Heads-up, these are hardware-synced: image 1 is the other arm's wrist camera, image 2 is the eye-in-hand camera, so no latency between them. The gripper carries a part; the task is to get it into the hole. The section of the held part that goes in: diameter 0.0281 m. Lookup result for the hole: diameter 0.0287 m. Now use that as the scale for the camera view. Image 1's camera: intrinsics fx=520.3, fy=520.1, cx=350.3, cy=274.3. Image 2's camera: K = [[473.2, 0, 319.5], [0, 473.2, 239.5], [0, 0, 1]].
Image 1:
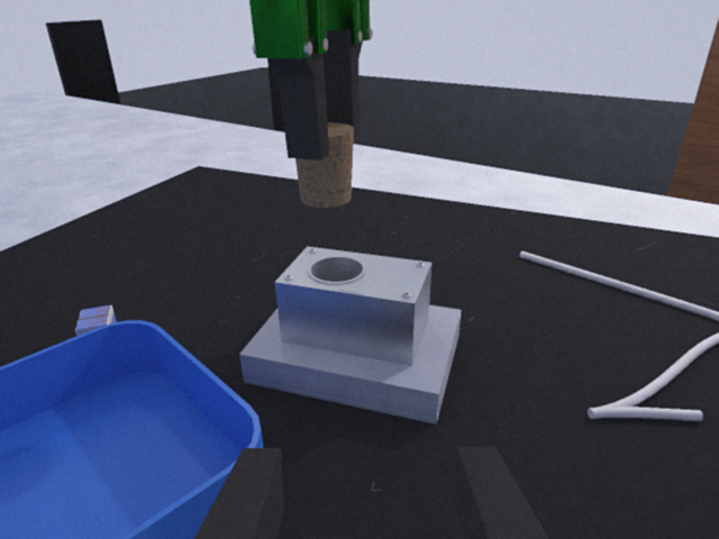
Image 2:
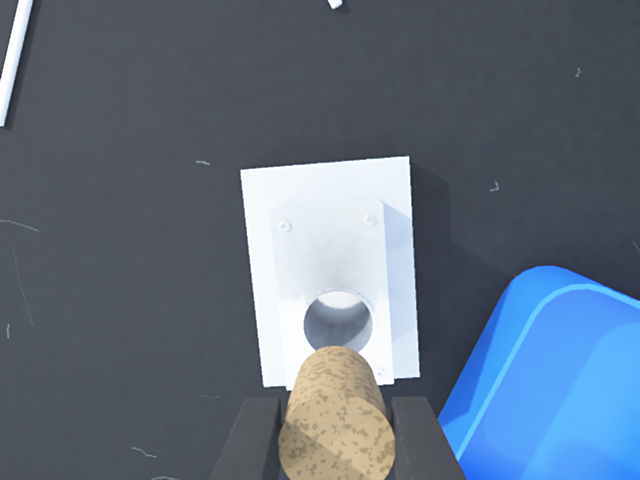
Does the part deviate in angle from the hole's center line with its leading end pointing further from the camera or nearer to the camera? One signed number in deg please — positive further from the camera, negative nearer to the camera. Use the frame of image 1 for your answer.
0

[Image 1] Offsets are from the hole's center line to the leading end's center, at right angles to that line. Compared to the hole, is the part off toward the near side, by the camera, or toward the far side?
Toward the far side, 3.3 mm.

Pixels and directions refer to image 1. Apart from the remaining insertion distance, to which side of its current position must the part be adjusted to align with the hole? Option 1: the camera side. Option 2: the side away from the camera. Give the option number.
1

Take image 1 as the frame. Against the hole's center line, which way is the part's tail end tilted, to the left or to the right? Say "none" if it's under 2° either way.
none
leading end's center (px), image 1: (325,198)
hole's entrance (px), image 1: (336,268)
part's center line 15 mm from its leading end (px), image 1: (324,169)
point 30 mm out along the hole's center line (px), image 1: (334,217)
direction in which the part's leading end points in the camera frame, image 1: [0.02, 0.87, 0.48]
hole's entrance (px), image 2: (337,325)
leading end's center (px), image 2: (335,383)
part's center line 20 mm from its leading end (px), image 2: (336,416)
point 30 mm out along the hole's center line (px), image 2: (338,356)
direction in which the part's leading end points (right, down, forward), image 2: [0.03, -0.17, 0.99]
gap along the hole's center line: 39.6 mm
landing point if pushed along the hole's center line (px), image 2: (334,337)
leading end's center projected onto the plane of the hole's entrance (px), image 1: (329,266)
